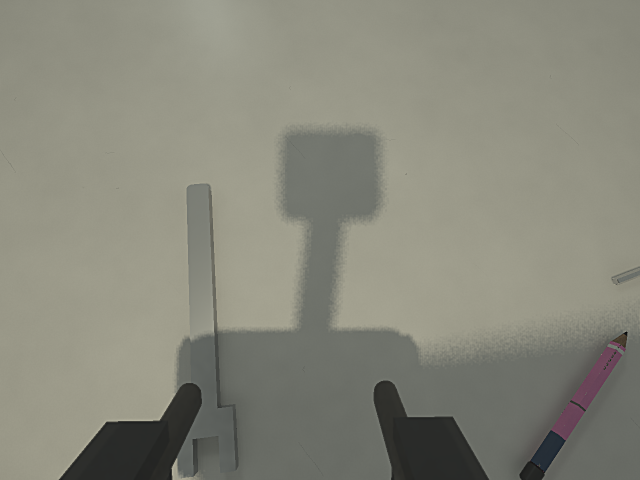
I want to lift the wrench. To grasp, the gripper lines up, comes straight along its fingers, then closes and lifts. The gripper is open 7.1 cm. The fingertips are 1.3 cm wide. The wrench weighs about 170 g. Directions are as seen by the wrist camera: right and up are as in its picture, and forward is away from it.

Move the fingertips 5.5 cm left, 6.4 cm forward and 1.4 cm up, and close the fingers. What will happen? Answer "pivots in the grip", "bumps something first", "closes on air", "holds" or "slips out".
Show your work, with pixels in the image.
Open fingertips: (143, 326) and (265, 325)
Their height above the table: 0.6 cm
Way in: clear.
The fingers overlap it by 0.6 cm from their tips.
Width at the pads: 1.3 cm
Once gripped, the pads press on it about 5° from head-on.
Weight: about 170 g
Center of mass: (203, 329)
The pads can hold that.
Answer: holds

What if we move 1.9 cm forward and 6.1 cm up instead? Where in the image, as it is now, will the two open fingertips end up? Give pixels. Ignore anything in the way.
(215, 248) and (367, 247)

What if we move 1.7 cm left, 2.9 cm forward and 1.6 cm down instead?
(185, 404) and (330, 402)

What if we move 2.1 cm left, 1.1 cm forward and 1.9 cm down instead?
(163, 427) and (323, 425)

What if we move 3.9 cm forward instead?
(226, 364) and (362, 362)
